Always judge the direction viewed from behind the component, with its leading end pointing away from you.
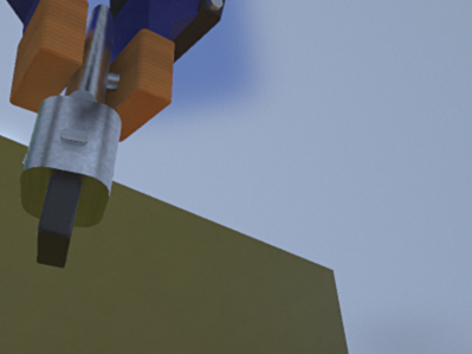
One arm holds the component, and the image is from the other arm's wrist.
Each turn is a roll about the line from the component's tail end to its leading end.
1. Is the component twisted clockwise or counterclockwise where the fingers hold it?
Clockwise
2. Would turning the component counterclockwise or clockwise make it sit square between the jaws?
Counterclockwise
